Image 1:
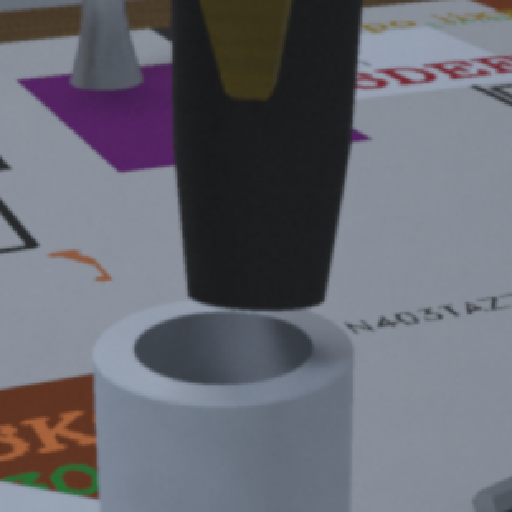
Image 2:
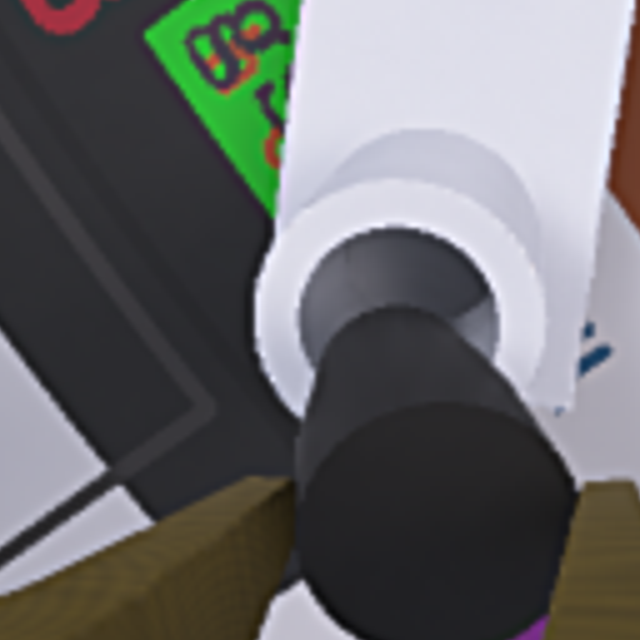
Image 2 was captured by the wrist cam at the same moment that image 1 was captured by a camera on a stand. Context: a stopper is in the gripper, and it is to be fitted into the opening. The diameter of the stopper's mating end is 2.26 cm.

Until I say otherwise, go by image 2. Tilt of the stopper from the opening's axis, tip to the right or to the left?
left
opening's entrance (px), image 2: (398, 325)
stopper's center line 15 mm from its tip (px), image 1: (260, 180)
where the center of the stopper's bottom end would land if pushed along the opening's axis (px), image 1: (256, 348)
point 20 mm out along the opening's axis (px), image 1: (221, 202)
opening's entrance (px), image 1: (223, 346)
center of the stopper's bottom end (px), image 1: (256, 296)
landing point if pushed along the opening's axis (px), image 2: (402, 361)
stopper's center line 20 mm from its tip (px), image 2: (415, 449)
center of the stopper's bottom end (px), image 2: (396, 382)
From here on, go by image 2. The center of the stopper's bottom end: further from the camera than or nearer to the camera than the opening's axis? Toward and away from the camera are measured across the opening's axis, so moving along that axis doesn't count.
further
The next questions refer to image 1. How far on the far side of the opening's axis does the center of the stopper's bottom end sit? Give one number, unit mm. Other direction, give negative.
-0.7
